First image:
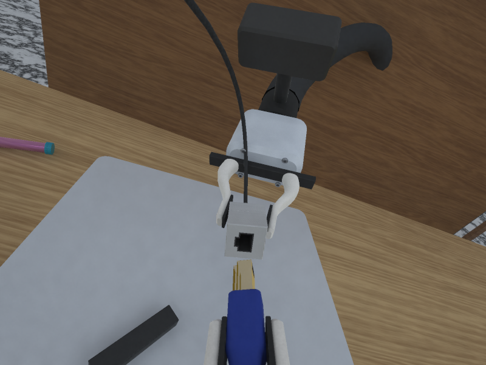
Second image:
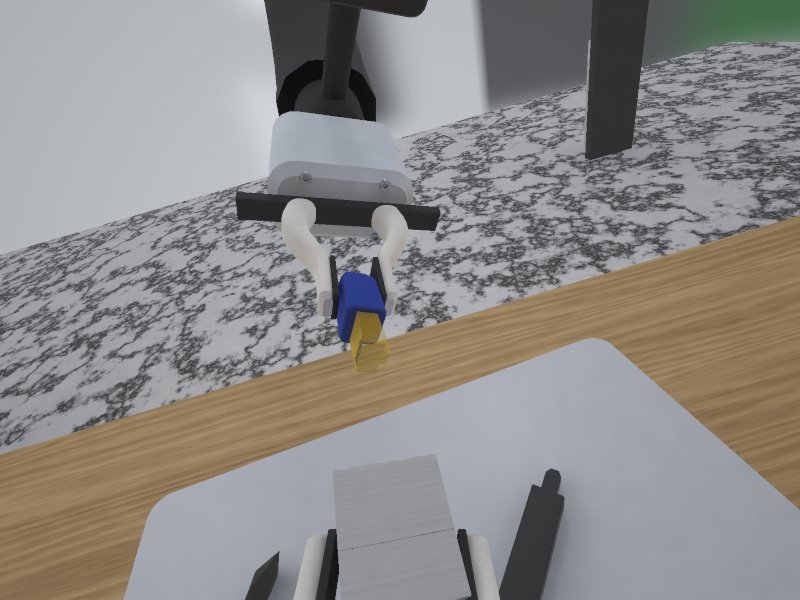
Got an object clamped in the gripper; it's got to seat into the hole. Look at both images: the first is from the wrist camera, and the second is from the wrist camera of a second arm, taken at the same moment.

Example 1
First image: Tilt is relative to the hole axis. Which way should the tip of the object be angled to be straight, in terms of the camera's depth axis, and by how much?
Away from the camera, 12°

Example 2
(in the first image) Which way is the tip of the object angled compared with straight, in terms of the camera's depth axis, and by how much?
Toward the camera, 12°

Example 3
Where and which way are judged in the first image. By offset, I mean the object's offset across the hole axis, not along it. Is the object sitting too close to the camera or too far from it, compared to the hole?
Too close

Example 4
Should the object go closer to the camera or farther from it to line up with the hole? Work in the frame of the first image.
Farther

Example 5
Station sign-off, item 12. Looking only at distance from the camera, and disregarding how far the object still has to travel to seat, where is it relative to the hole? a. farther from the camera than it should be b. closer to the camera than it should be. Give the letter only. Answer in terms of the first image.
b

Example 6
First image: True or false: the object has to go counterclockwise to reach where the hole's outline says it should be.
False.

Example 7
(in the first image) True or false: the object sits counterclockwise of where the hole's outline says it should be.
True.

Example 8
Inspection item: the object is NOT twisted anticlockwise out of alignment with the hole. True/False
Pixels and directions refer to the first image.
False
